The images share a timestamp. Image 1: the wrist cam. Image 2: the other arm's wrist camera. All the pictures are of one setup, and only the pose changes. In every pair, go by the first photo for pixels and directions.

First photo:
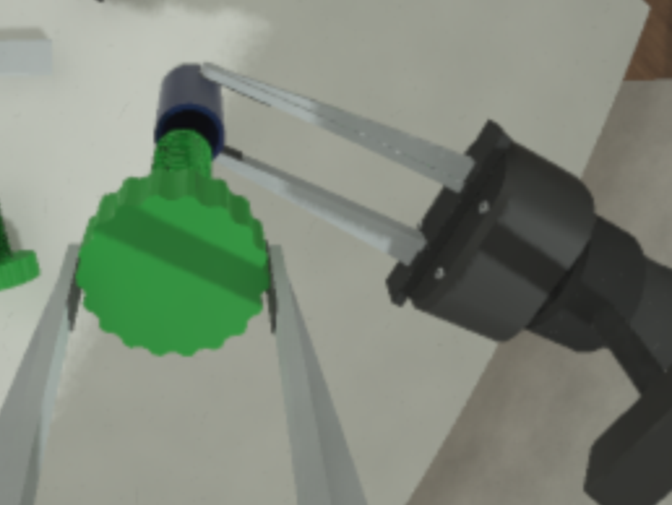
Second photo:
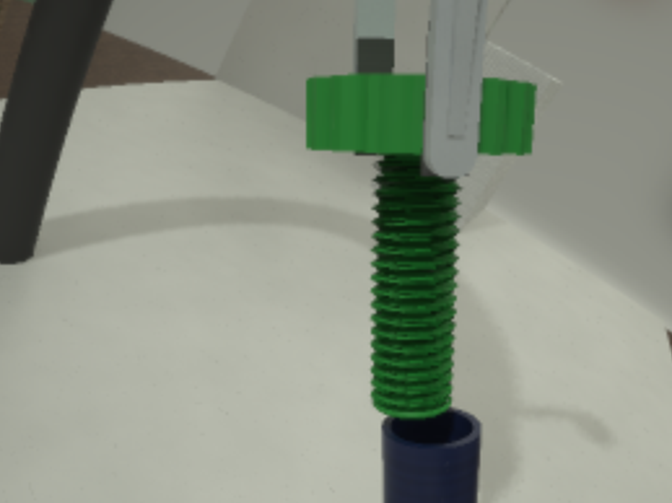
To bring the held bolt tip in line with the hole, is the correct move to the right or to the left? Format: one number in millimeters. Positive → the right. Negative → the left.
2

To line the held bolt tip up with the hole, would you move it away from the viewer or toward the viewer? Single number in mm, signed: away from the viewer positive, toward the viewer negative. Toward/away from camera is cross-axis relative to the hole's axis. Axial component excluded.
-5

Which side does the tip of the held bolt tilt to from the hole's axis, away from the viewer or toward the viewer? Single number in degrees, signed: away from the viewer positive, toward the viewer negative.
1

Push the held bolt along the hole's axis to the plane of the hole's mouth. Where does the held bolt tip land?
(183, 149)

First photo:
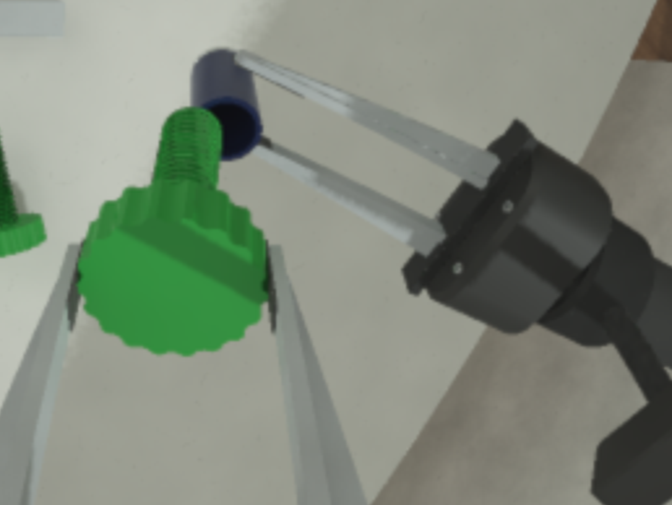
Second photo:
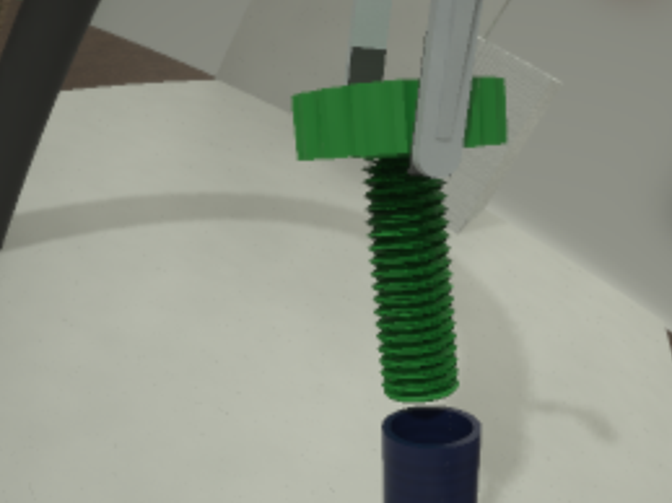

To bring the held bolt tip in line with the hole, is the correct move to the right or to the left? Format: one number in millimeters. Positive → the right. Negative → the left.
11

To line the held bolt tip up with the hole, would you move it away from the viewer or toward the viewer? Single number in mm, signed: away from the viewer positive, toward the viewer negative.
2

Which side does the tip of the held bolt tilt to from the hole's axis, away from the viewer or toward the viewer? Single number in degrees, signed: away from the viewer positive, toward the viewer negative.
-4

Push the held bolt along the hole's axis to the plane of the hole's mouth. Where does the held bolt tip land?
(191, 124)

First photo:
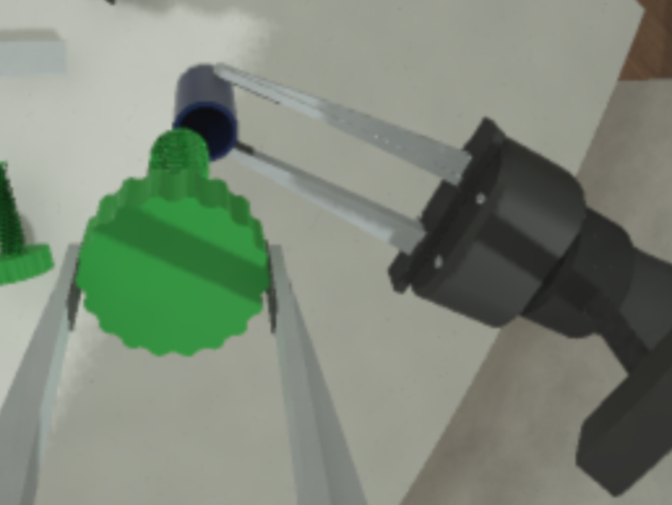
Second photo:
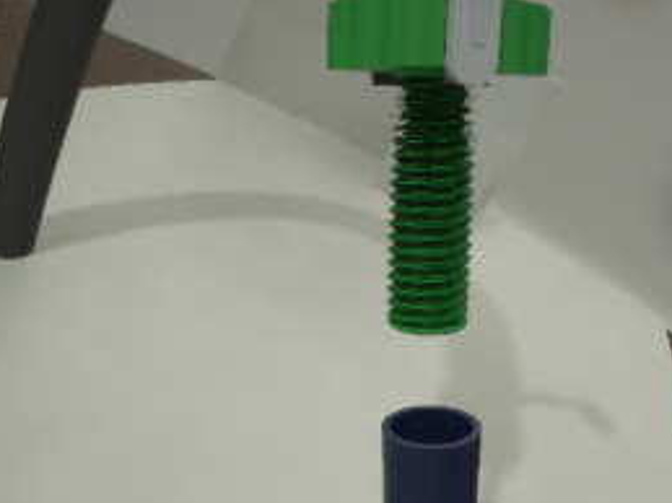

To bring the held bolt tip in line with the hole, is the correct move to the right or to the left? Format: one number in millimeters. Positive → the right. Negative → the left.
9

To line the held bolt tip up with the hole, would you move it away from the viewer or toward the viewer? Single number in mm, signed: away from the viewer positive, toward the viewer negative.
2

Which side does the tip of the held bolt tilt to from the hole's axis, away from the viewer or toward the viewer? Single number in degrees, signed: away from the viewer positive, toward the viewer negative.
0

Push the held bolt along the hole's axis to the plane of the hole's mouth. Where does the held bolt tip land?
(180, 128)

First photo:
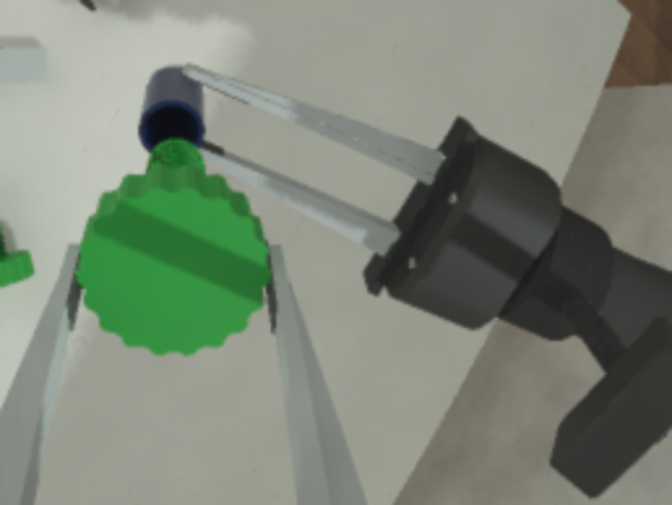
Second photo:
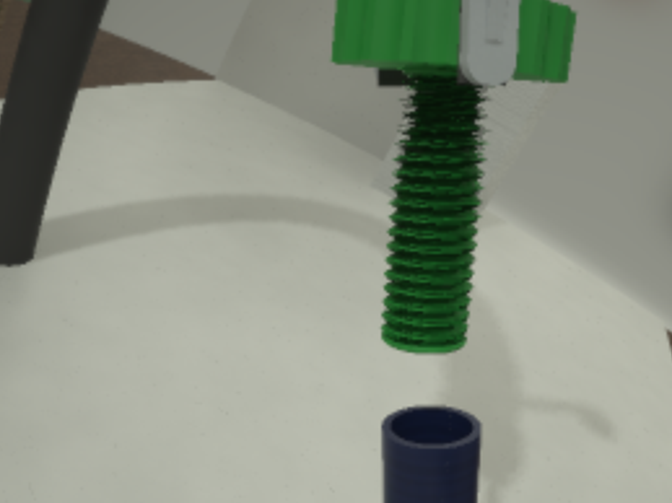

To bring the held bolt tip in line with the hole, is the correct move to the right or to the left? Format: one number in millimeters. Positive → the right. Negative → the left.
-2

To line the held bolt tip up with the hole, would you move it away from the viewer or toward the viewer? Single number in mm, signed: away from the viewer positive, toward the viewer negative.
-3

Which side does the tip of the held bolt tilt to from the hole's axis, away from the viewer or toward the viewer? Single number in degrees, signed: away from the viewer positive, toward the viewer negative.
3

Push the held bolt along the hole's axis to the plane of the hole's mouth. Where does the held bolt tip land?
(177, 140)
